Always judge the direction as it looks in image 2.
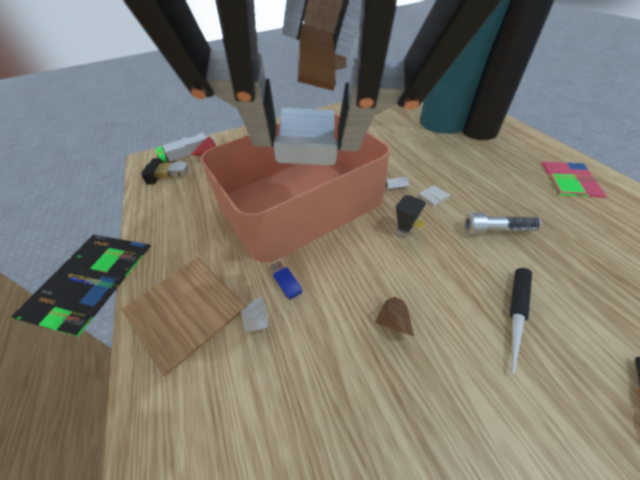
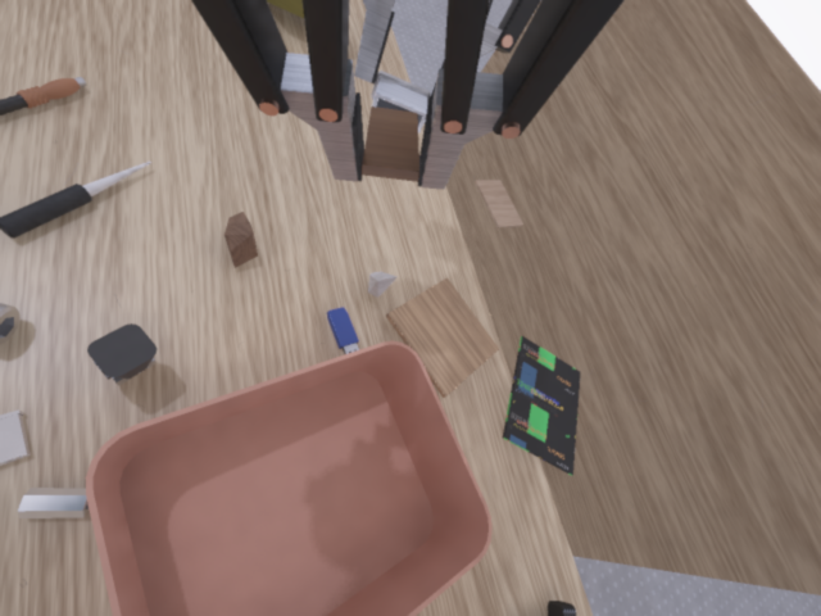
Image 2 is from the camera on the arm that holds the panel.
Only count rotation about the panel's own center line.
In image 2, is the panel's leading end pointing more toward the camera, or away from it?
Away

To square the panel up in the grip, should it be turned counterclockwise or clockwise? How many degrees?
3 degrees counterclockwise
